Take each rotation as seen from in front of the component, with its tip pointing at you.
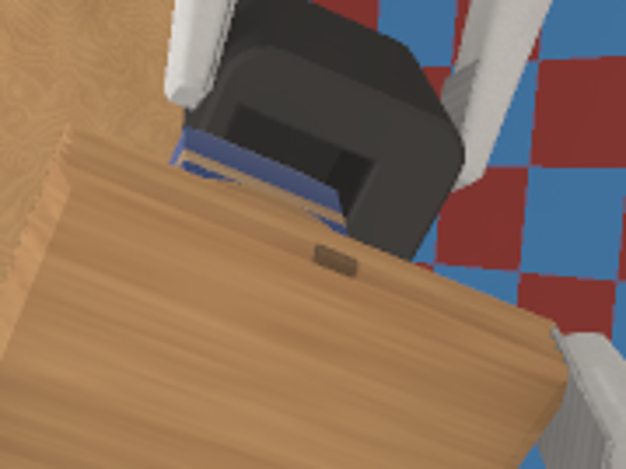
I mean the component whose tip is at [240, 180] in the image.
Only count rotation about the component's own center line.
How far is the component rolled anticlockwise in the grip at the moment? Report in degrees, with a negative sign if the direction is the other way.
+24.4
